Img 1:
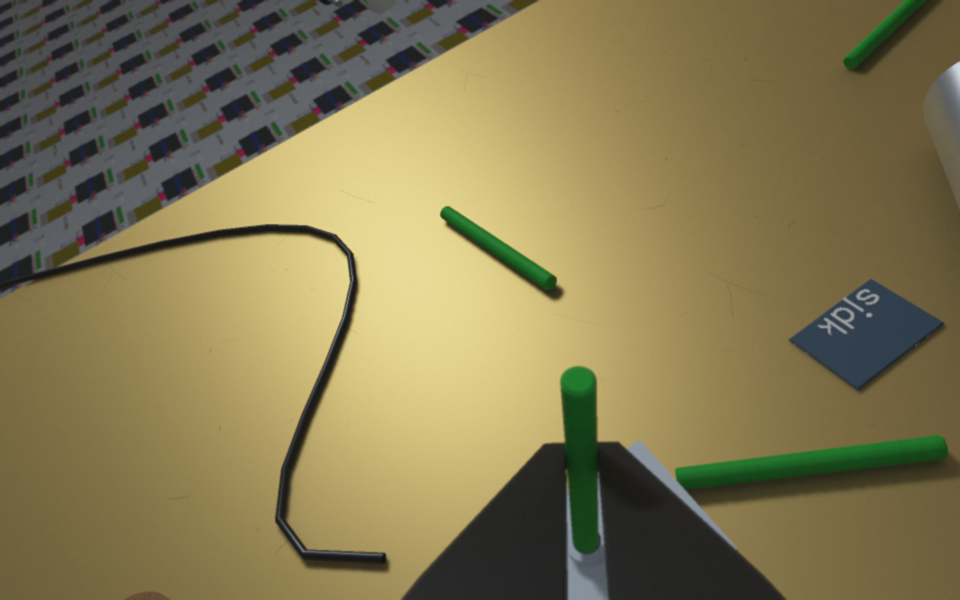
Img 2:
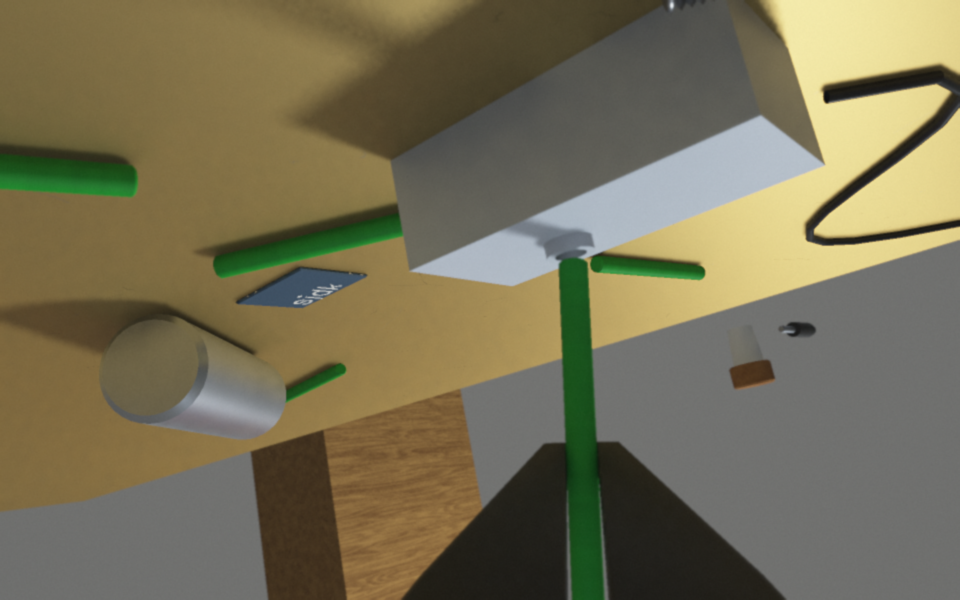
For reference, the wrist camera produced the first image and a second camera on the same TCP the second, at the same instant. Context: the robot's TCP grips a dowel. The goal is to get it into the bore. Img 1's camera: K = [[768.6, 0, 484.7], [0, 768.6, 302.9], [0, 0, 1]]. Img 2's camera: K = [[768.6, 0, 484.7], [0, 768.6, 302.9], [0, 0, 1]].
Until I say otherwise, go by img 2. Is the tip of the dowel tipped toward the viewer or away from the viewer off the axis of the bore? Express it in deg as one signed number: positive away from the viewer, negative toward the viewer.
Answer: 3
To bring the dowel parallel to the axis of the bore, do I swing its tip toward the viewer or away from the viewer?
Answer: Toward
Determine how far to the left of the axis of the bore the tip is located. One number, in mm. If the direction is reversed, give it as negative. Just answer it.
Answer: 0
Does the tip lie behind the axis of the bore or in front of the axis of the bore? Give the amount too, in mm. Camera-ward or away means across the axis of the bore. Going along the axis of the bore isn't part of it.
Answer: 1 mm in front
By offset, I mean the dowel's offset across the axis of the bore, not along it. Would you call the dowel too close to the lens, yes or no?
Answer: Yes
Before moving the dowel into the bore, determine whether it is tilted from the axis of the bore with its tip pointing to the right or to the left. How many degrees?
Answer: 10° right
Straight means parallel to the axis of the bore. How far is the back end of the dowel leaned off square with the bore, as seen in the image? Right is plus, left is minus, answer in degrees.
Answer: -10°
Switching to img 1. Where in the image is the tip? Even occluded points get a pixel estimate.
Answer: (585, 541)
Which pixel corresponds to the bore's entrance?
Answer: (586, 540)
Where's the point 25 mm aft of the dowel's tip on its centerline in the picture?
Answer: (583, 486)
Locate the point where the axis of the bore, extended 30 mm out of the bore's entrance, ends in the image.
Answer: (555, 469)
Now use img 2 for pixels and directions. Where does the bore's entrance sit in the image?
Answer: (571, 255)
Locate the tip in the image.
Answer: (572, 261)
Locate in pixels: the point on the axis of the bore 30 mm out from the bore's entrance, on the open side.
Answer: (607, 415)
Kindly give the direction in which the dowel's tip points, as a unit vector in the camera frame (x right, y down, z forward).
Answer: [-0.01, -0.97, 0.25]
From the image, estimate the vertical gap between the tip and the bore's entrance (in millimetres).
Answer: 1
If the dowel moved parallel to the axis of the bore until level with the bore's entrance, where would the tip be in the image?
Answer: (571, 253)
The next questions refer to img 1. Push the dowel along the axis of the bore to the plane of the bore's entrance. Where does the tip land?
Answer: (586, 544)
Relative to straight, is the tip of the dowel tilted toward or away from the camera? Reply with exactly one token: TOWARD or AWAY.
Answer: AWAY
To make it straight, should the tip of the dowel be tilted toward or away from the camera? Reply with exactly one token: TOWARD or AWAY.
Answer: TOWARD
